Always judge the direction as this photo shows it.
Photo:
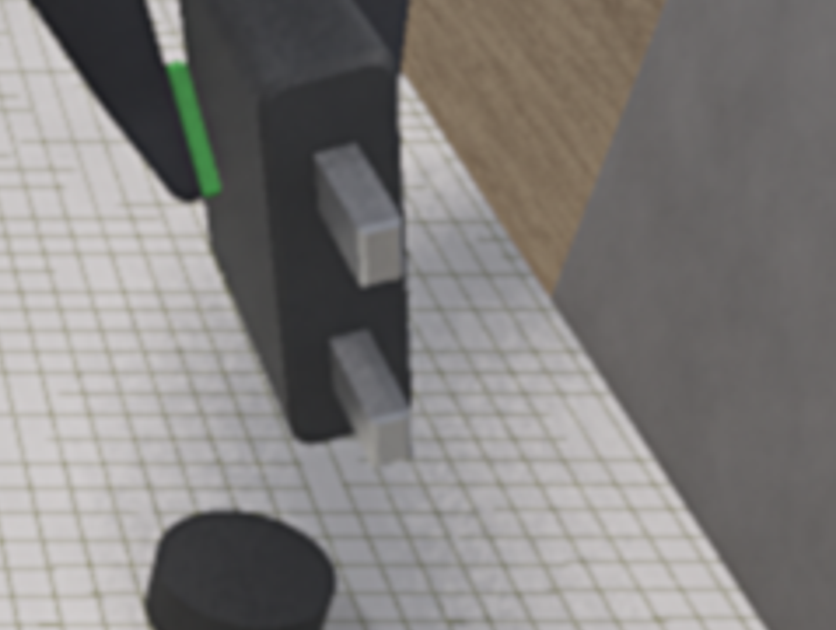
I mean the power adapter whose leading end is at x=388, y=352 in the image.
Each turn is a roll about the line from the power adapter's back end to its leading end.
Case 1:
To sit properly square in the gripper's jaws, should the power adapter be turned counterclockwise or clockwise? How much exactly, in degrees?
5.7° counterclockwise
